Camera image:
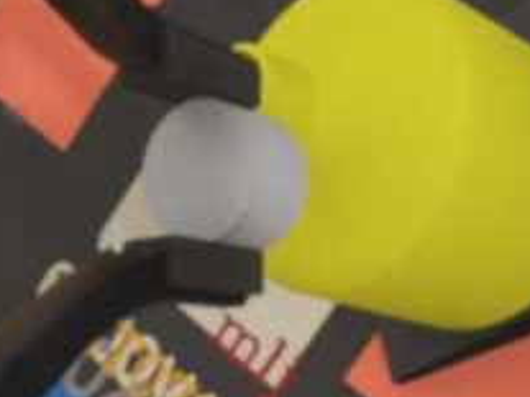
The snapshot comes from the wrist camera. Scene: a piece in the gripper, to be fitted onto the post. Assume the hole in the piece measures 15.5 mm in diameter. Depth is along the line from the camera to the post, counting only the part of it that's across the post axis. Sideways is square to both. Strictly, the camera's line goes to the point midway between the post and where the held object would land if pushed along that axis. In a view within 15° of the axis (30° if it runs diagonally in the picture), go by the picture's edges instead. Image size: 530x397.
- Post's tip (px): [233, 90]
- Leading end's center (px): [251, 185]
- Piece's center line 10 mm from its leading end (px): [208, 174]
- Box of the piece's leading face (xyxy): [198, 117, 308, 253]
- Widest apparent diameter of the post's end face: 97 px
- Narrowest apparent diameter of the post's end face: 62 px
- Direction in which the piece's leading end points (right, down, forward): [0.57, -0.01, 0.82]
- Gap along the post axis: 4.5 mm
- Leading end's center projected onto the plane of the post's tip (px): [273, 192]
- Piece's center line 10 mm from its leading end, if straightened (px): [201, 168]
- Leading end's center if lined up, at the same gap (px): [212, 81]

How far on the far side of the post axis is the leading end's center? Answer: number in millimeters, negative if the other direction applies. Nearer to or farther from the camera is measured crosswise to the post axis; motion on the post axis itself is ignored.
-15.7

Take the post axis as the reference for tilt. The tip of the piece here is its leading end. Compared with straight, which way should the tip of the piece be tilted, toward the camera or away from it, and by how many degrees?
Toward the camera, 9.6°
